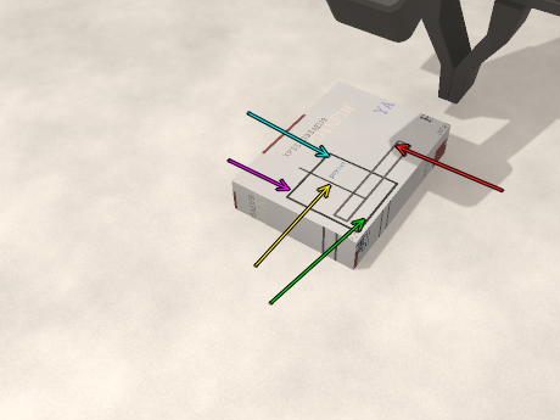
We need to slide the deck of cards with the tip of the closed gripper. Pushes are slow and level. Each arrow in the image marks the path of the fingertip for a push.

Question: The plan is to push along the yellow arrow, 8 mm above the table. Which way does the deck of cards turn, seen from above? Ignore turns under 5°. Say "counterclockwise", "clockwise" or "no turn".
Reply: no turn
